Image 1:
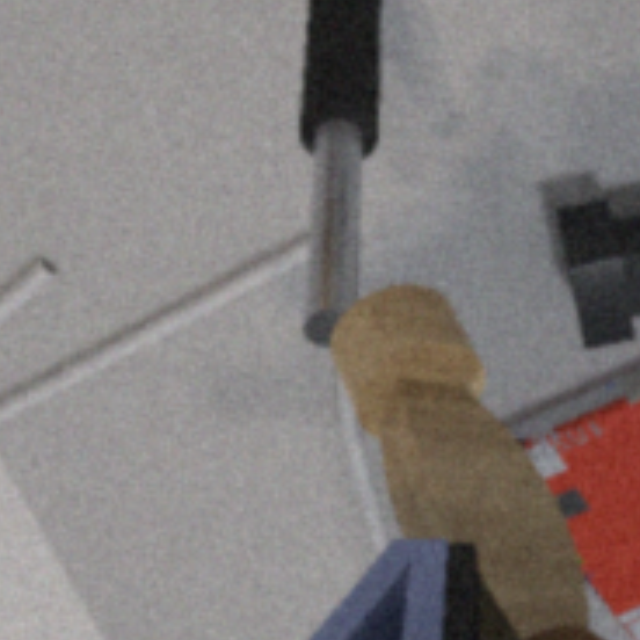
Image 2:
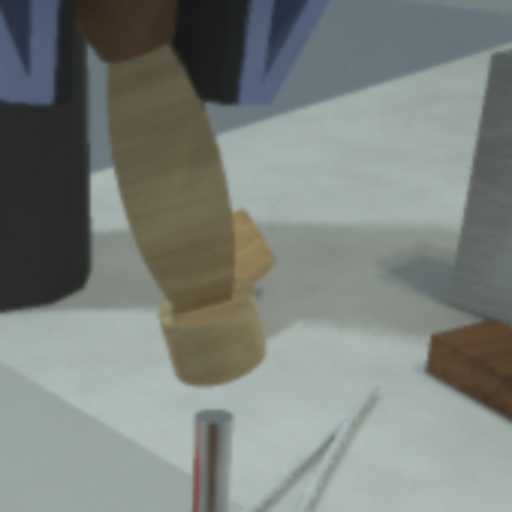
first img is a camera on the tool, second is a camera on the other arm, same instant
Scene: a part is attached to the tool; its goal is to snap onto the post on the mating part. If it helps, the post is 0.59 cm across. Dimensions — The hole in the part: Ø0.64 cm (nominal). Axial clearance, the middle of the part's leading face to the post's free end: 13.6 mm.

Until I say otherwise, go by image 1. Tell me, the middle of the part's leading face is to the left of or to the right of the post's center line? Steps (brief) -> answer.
Leading end at (391,331), post at (330,329)
Gap along the axis ≈ 13.6 mm
Pushed straight on, it lands at (392,239)
Its miss has a component of 59.8 px right
Scale that way ≈ 9.43 px/mm
Offset = 59.8 / 9.43 = 6.3 mm
Answer: Right
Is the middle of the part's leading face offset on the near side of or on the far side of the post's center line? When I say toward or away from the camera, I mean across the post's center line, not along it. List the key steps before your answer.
Image 1: leading end at (391,331), post at (330,329)
Image 2: leading end at (220,361), post at (214,416)
Let g be the gap along the axis, d the offset away from image 1's camera, and s the offset to the right in image 1
s ≈ 6.3 mm
In image 1 it looks 0.0 mm out along the axis: 0.71 g + 0.71 d - 0.02 s = 0.0
In image 2 it looks 7.2 mm out along the axis: 0.93 g + 0.32 d - 0.17 s = 7.2
Solving: g = 13.5 mm, d = -13.3 mm
Answer: Near side
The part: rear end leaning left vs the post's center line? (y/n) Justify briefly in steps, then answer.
Leading end at (391,331)
30 mm back along its center line: (501,560)
If it were straight, that would be at (389,581)
The difference has a component of 111.2 px right
At about 11.66 px/mm, that's 111.2 / 11.66 = 9.5 mm
Its rear end leans asin(9.5 / 30) = 18° that way, so its leading end points left
Answer: No
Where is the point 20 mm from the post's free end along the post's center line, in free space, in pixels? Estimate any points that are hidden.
(323,469)
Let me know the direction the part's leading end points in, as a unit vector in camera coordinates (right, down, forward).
[-0.39, -0.66, 0.64]
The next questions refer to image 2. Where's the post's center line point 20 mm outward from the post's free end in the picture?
(219,284)
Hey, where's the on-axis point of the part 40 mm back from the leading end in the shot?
(138,53)
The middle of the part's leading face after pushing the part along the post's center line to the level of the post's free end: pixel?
(216,455)
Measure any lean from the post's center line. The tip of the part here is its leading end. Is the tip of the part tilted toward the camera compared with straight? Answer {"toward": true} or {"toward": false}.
{"toward": false}
